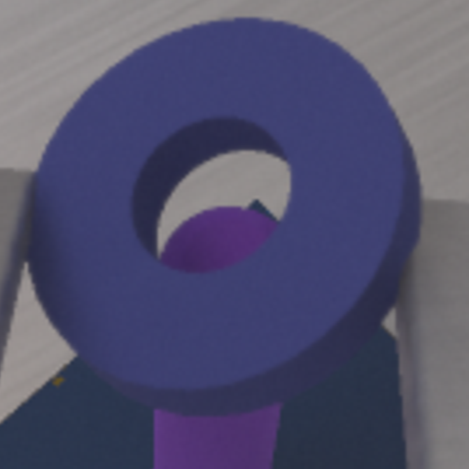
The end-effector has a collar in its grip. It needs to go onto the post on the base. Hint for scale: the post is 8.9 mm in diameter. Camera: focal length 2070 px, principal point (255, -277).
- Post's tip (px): (230, 264)
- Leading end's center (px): (234, 225)
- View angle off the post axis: 22°
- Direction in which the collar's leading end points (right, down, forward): [0.31, 0.61, 0.73]
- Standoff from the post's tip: 5.5 mm
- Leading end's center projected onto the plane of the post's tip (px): (231, 262)

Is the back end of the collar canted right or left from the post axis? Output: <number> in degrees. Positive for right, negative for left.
-21

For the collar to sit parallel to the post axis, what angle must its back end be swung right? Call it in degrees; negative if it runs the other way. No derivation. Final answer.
21

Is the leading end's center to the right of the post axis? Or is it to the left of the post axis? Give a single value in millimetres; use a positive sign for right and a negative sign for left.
0.0

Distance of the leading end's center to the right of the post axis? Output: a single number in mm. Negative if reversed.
0.0
